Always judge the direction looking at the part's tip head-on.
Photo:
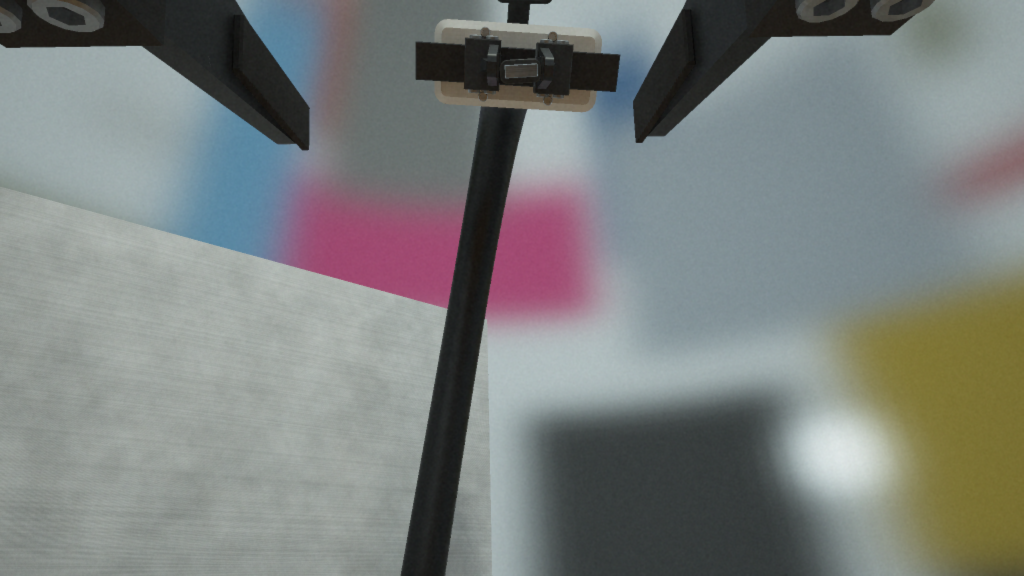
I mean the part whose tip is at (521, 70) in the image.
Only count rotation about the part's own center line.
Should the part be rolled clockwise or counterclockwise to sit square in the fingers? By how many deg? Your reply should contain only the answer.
Clockwise, 6°
